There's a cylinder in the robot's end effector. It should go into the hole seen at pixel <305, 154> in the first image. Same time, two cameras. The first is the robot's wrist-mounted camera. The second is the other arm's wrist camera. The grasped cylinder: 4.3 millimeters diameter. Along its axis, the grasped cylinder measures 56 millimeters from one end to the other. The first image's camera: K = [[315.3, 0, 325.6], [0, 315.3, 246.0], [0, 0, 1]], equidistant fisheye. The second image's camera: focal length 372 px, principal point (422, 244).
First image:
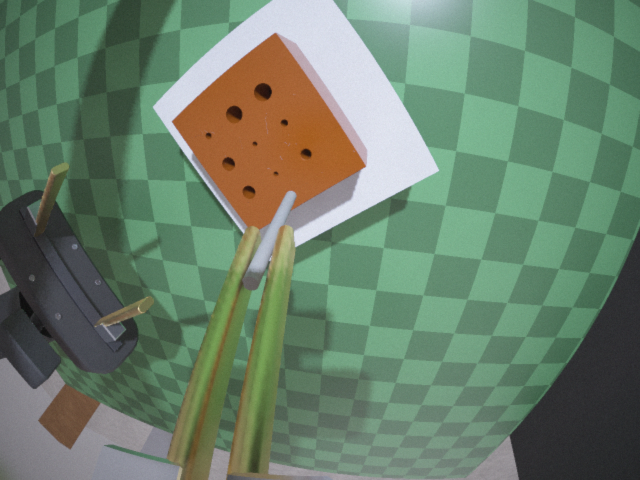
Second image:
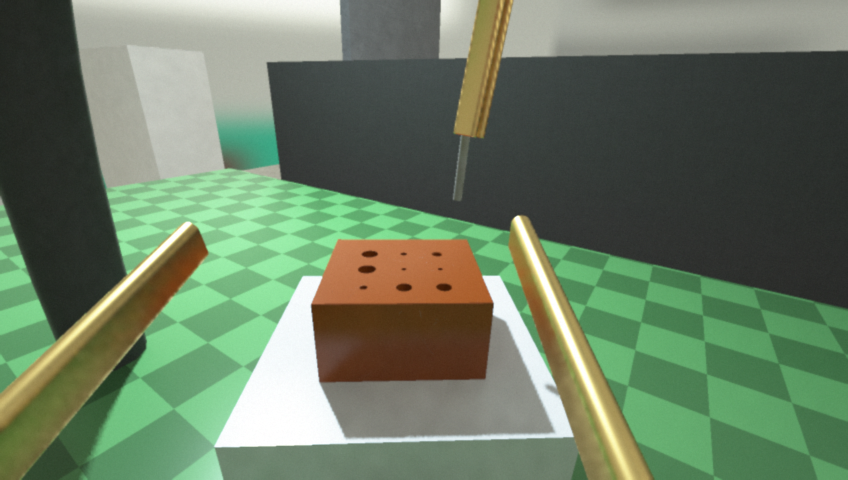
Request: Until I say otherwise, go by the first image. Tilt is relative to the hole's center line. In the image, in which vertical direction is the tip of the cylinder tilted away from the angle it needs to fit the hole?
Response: Up
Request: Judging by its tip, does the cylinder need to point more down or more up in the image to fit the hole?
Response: down
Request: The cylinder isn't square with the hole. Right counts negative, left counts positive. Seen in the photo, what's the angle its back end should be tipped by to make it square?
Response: 3°
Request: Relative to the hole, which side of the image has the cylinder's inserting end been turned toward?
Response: Left
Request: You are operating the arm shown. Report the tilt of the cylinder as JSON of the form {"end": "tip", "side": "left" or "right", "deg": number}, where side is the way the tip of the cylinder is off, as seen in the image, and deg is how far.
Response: {"end": "tip", "side": "left", "deg": 3}
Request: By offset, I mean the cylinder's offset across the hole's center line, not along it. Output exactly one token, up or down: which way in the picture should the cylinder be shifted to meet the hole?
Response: up
